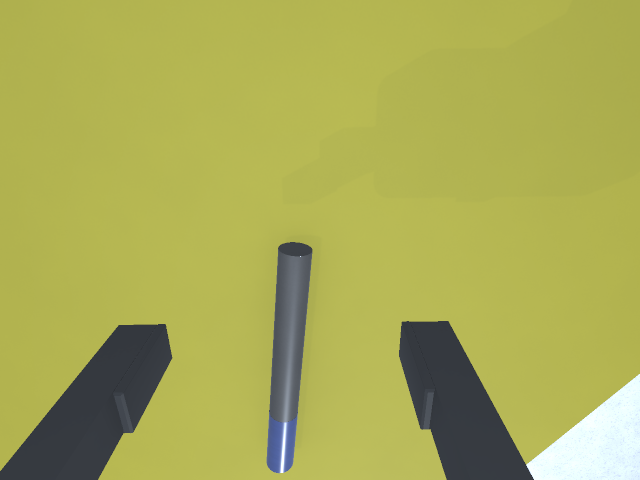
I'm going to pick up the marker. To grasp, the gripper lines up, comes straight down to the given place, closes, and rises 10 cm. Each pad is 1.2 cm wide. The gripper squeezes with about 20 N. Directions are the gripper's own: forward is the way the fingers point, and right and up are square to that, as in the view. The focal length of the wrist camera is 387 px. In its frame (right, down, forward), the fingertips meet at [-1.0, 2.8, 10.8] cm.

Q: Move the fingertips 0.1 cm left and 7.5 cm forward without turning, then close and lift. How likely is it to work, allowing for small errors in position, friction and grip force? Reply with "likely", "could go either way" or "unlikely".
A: could go either way

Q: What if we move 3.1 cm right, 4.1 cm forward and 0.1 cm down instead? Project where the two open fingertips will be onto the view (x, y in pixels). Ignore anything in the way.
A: [290, 273] and [459, 271]

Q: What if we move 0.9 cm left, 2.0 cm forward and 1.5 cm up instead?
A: [157, 260] and [363, 257]
